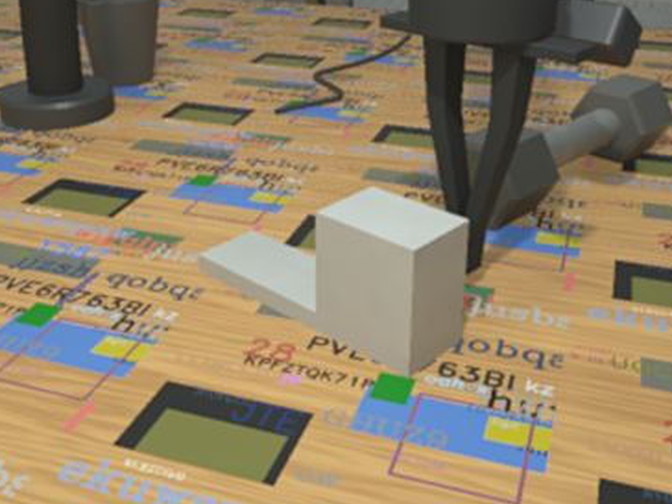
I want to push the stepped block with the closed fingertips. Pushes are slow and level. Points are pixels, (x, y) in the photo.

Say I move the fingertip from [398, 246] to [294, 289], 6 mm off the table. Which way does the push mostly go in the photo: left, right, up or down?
left

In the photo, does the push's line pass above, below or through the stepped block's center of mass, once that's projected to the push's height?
Above it

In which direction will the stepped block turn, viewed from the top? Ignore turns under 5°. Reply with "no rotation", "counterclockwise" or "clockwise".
counterclockwise
